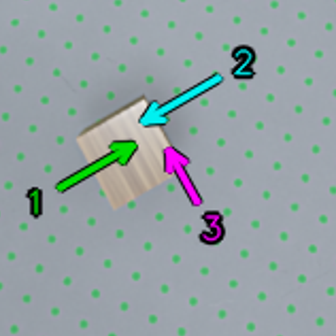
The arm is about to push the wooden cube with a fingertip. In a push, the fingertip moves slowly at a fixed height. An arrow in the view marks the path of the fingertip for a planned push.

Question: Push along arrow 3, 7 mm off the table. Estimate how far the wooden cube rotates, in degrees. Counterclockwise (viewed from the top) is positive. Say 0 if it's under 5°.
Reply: 18
